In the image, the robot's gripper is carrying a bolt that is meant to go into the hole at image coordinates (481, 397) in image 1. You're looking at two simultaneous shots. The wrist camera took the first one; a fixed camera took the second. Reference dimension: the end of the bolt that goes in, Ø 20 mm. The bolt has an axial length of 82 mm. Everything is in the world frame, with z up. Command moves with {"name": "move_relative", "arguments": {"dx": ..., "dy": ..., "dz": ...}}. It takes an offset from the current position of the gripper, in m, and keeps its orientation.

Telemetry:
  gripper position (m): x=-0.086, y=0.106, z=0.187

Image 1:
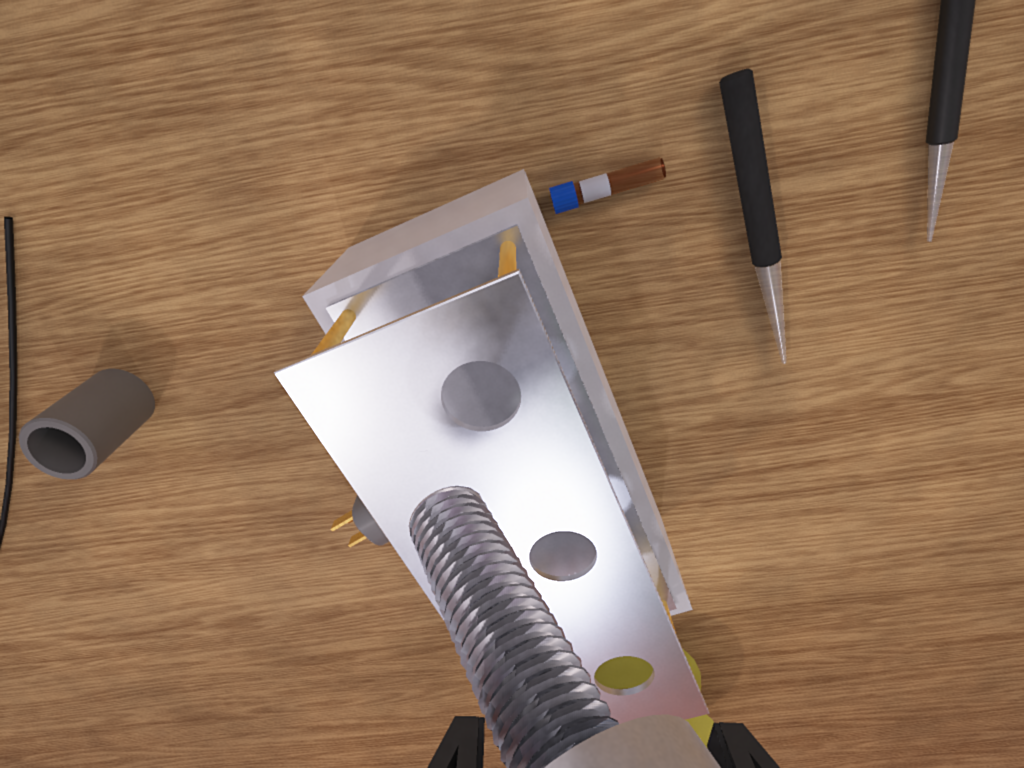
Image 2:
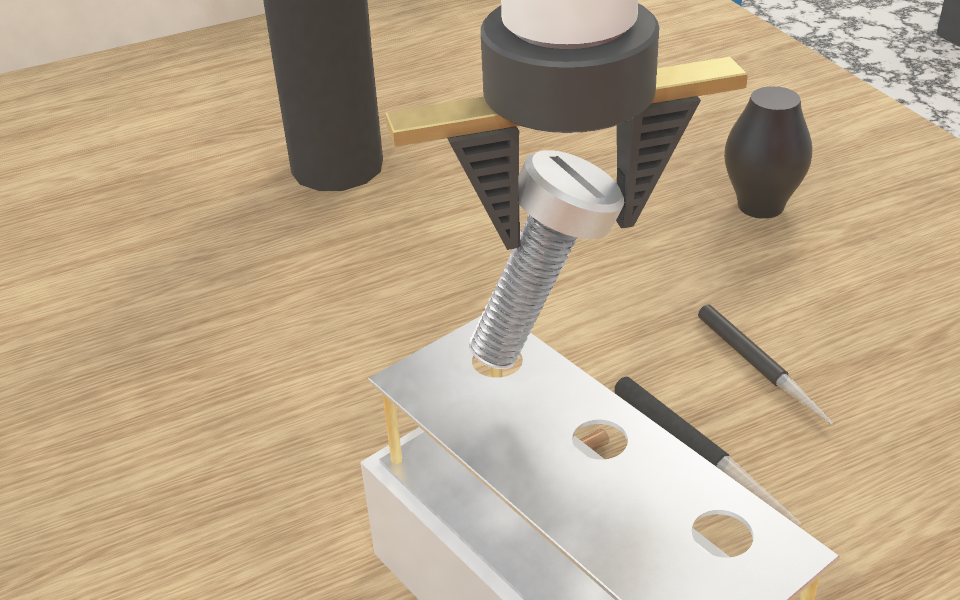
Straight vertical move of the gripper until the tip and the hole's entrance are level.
{"name": "move_relative", "arguments": {"dx": 0.000, "dy": 0.000, "dz": -0.023}}
